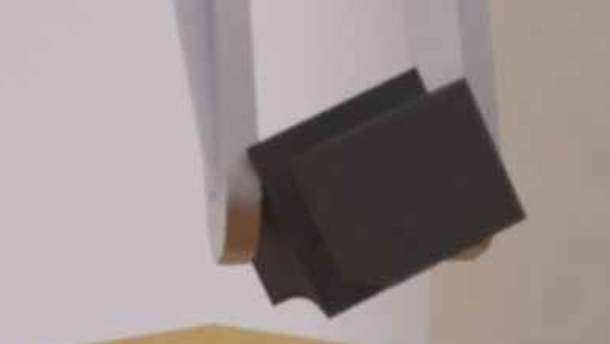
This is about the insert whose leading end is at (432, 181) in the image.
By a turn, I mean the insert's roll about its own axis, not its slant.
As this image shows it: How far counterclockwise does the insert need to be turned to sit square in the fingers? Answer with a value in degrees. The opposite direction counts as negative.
-25

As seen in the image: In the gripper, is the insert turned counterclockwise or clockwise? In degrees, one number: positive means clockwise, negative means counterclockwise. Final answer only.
-25

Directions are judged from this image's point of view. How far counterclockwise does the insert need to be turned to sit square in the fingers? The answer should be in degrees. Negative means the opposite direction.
-25

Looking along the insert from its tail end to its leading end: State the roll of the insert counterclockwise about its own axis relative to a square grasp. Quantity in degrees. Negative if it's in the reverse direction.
-25
